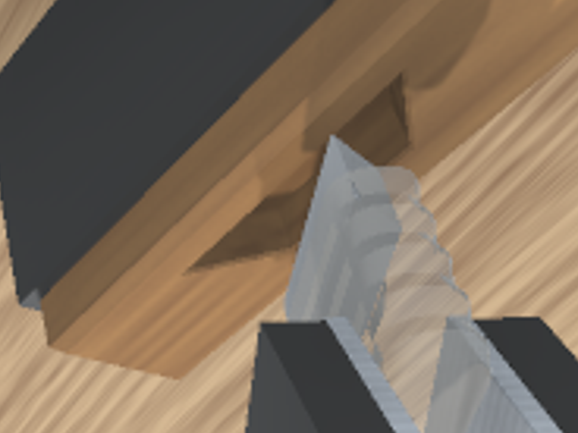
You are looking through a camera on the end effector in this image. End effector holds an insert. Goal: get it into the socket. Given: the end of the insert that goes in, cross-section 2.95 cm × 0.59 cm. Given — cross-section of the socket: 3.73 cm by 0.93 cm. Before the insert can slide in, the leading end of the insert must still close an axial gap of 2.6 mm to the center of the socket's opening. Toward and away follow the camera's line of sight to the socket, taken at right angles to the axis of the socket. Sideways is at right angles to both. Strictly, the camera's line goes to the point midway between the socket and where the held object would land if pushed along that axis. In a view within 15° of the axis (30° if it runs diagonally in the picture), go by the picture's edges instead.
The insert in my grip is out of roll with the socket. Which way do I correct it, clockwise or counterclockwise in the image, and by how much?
Clockwise, by 29°.
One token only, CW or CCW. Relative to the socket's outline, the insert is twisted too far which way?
CCW
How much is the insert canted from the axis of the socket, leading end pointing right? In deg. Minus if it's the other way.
1
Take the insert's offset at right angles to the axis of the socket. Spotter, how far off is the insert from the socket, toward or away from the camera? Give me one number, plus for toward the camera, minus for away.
-2.6 mm
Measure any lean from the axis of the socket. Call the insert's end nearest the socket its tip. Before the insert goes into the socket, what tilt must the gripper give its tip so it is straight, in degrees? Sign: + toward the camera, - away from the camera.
+5°
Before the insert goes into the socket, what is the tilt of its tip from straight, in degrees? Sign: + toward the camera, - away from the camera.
-5°
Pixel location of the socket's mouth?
(317, 191)
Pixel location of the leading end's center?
(331, 220)
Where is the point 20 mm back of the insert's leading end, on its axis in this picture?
(382, 363)
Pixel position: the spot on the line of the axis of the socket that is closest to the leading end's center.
(324, 209)
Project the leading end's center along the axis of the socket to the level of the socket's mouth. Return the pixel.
(324, 203)
